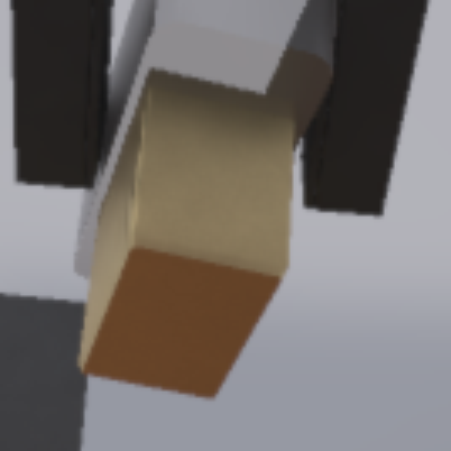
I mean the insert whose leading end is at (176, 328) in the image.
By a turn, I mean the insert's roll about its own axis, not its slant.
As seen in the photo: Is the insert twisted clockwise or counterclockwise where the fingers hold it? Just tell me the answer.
Clockwise

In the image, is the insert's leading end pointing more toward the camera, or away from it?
Toward

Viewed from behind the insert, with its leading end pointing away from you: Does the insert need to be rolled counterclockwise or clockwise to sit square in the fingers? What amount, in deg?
12° clockwise

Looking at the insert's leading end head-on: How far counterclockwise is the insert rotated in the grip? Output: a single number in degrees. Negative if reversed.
-12
